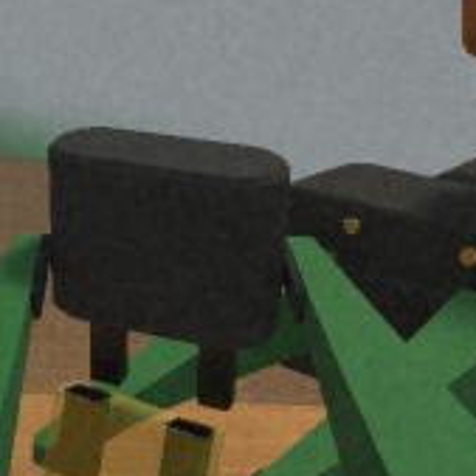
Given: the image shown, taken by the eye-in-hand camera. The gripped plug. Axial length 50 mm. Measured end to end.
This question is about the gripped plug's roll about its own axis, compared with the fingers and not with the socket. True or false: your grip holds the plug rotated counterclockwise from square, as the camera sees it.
False

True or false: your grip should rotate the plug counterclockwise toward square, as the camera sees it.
True

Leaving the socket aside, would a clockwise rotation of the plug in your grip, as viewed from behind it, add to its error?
Yes

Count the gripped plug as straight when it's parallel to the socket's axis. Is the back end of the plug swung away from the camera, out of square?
No

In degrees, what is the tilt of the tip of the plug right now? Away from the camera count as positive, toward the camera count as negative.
+14°

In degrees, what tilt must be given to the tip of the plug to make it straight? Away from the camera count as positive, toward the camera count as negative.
-14°

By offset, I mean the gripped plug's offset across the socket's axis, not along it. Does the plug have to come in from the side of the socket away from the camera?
Yes

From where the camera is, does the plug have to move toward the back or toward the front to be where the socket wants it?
front

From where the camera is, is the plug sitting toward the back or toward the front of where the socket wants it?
back

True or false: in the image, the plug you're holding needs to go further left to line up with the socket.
True

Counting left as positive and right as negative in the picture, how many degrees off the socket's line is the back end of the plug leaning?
7°

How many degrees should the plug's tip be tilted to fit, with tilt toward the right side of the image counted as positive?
-7°

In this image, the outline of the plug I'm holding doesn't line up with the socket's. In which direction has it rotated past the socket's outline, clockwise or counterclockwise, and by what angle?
Counterclockwise, 8°.

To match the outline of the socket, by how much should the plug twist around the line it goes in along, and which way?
Clockwise, 8°.

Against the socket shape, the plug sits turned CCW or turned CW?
CCW
